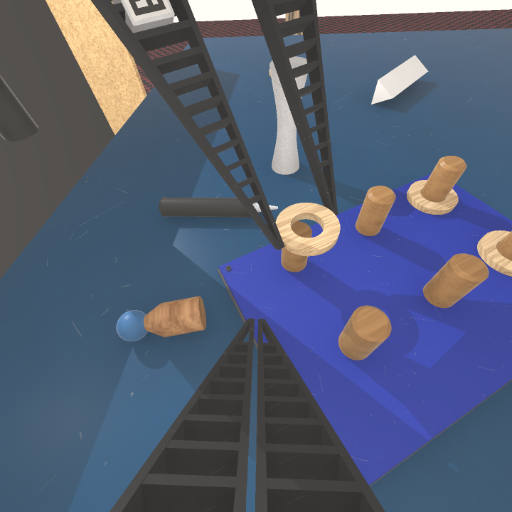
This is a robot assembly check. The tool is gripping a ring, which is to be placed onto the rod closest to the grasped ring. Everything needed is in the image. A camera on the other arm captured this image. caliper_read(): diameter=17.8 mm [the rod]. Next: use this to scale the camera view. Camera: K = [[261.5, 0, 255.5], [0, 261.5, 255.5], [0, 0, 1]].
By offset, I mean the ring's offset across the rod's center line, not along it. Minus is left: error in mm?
5.3 mm

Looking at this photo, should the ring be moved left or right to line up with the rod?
It should be moved left.

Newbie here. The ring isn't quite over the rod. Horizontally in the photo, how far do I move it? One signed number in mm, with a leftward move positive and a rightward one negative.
+5.3 mm

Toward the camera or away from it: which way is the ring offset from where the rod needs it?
Toward

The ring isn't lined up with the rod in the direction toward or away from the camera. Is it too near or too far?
Too near

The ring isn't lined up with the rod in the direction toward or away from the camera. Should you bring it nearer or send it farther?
Farther
